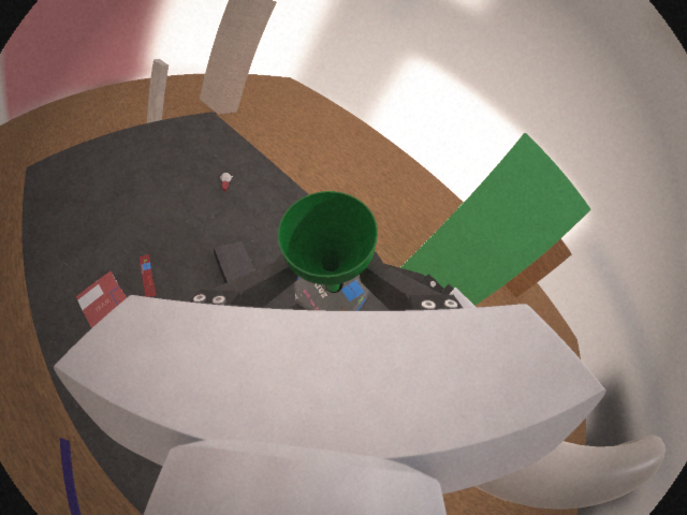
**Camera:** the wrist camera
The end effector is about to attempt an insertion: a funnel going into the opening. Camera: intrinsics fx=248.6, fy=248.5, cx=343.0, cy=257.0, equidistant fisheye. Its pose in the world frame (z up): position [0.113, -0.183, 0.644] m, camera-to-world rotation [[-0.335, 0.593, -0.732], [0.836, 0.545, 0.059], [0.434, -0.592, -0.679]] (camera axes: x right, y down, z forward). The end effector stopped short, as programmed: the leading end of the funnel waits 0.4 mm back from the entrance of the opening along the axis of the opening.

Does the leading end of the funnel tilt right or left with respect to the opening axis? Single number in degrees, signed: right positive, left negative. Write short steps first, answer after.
Leading end at [332, 285]
50 mm back along its center line: [329, 255]
If it were straight, that would be at [325, 255]
The difference has a component of 4.6 px right
At about 1.89 px/mm, that's 4.6 / 1.89 = 2.4 mm
Its back end leans asin(2.4 / 50) = 3° that way, so its leading end points left
Answer: -3
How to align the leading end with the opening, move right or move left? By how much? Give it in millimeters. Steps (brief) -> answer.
Leading end at [332, 285], opening at [334, 284]
Gap along the axis ≈ 0.4 mm
Pushed straight in, it lands at [332, 285]
Its miss has a component of 1.6 px left
Scale that way ≈ 1.4 px/mm
Offset = 1.6 / 1.4 = 1.1 mm
Answer: right, 1.1 mm
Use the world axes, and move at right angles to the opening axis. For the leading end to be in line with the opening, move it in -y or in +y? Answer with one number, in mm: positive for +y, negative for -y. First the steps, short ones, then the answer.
Move right ≈ 1.1 mm, along [-0.51, 0.69, 0.52]
Move away from the camera ≈ 0.9 mm, along [-0.75, -0.65, 0.12]
y: 1.1 × 0.69 + 0.9 × -0.65 = 0.2 mm
Answer: 0.2
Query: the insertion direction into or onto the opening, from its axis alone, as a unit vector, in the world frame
[-0.42, 0.32, -0.85]
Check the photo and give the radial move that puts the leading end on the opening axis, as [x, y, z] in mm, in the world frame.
[-1.3, 0.2, 0.7]
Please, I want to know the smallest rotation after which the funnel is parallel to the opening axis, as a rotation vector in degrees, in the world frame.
[3, 1, -1]
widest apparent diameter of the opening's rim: 18 px
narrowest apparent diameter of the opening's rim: 17 px
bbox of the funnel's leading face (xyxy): [326, 279, 339, 291]
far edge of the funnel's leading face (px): [331, 279]
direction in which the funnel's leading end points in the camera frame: [-0.01, 0.43, 0.90]
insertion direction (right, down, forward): [0.04, 0.43, 0.90]
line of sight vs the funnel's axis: 19°
